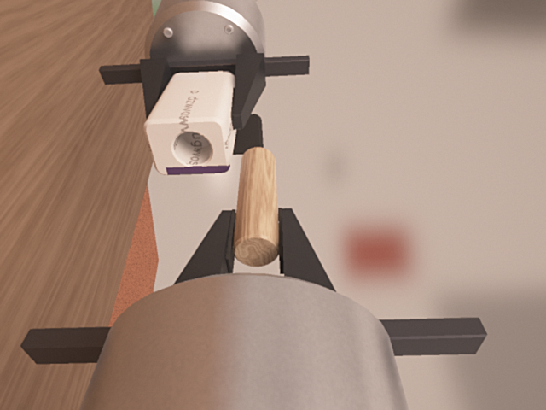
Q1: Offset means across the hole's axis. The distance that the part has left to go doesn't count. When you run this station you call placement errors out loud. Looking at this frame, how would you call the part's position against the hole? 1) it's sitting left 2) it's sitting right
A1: 2
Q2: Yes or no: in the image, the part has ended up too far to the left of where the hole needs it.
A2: No
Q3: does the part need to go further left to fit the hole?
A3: yes
